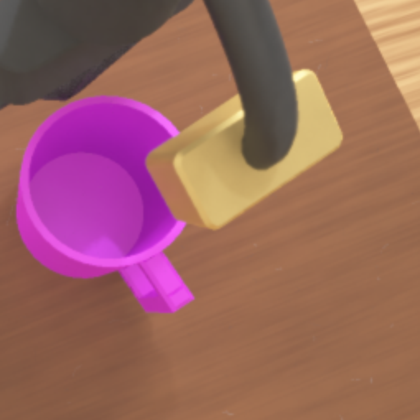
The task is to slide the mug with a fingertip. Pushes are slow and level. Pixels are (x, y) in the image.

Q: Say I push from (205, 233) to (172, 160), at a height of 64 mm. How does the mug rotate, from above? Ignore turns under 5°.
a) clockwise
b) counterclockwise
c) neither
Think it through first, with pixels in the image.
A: In the image, it goes mostly up.
The center of mass is at (97, 209). Projected to the push's height, it's at (108, 198).
The push's line passes right of the center of mass.
Pushing up, right of the center of mass, turns it counterclockwise.
Answer: b
